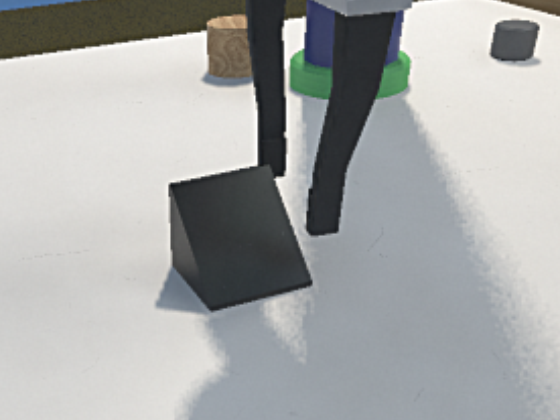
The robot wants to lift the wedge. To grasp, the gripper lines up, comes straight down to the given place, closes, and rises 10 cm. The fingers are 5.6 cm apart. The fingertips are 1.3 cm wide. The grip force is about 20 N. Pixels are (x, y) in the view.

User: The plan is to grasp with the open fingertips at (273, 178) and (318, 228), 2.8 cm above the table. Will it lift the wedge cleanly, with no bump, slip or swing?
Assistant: No
